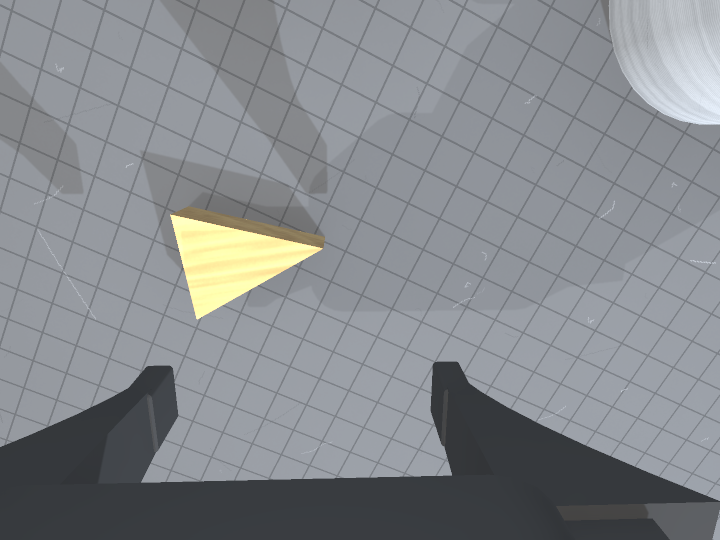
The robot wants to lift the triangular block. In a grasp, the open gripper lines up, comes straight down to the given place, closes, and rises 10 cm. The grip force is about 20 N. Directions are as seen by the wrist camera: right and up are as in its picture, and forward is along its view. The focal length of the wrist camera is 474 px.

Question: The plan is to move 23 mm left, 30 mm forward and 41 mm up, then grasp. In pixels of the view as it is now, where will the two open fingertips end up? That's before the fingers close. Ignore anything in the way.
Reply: (140, 240) and (346, 239)

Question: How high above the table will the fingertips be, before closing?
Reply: 11 mm

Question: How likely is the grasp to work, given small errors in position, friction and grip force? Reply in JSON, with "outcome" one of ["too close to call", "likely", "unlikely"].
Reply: {"outcome": "likely"}

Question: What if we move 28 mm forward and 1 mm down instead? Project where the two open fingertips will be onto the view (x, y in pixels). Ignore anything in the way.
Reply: (210, 373) and (418, 370)

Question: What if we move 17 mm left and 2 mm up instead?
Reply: (110, 384) and (366, 380)

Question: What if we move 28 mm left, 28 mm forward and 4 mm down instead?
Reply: (123, 379) and (331, 376)

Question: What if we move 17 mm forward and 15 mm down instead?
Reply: (199, 428) and (422, 424)

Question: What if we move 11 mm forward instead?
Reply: (191, 381) and (425, 378)

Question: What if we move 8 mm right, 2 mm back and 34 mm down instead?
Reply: (204, 526) and (462, 520)

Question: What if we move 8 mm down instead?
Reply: (176, 421) and (431, 417)
